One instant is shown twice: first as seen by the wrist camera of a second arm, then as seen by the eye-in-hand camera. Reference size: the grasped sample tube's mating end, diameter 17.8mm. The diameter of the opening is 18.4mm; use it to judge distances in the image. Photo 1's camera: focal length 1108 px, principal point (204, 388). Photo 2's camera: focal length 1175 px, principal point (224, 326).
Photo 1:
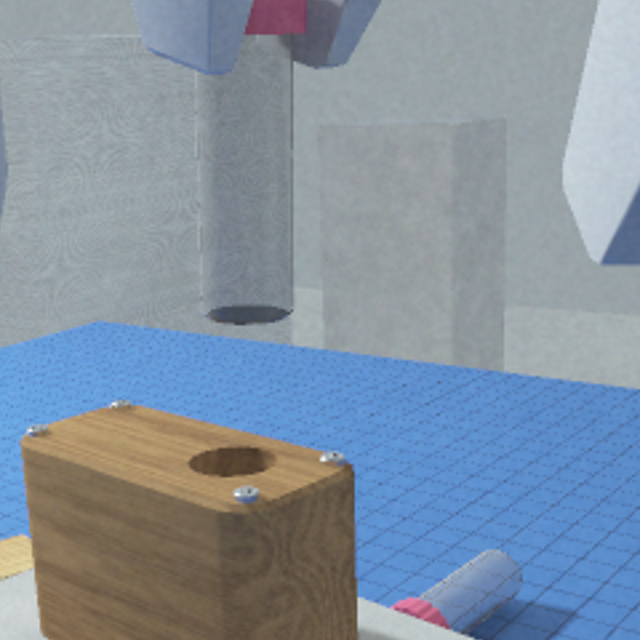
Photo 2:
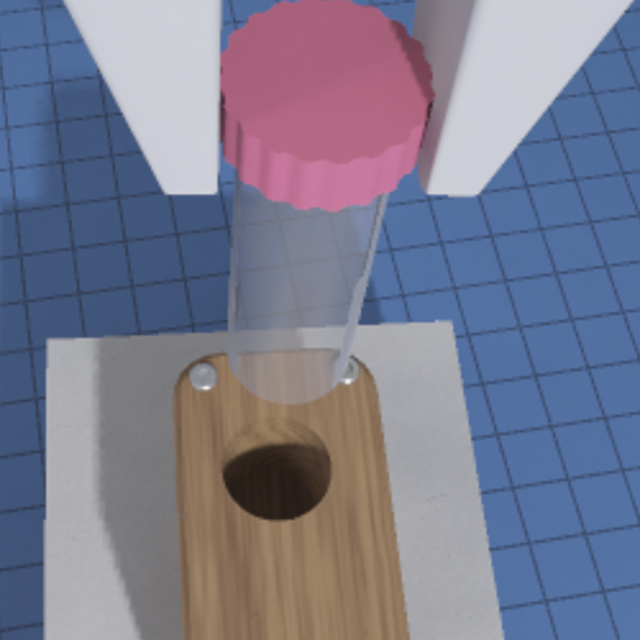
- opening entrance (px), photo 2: (276, 467)
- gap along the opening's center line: 31.2 mm
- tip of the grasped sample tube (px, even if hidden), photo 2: (287, 352)
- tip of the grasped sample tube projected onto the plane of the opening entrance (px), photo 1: (255, 468)
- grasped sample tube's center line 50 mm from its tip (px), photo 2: (318, 132)
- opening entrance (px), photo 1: (233, 461)
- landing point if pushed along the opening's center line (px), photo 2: (275, 431)

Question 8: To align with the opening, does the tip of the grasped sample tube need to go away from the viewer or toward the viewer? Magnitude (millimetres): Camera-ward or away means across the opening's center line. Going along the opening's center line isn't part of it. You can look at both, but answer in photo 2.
toward, 6.4 mm
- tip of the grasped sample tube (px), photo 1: (247, 314)

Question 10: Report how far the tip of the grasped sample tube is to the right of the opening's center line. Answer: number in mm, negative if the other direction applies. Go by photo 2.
-1.2

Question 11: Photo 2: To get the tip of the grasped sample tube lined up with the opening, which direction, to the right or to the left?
right
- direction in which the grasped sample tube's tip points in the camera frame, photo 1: [0.03, 0.95, 0.30]
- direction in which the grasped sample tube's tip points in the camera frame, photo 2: [-0.02, 0.49, 0.87]

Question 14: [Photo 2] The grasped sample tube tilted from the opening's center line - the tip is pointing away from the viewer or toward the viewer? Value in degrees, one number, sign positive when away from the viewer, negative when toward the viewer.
-3
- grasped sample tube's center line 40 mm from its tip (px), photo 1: (244, 99)
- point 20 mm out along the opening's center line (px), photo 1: (227, 366)

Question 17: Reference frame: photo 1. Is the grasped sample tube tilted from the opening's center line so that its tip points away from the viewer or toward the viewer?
away

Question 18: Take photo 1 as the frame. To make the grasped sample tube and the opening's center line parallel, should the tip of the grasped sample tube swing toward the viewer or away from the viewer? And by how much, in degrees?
toward, 2°

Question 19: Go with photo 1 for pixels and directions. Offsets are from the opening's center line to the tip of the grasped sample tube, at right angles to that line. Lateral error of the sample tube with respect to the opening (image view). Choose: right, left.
Right

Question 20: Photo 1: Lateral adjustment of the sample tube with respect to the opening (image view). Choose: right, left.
Left
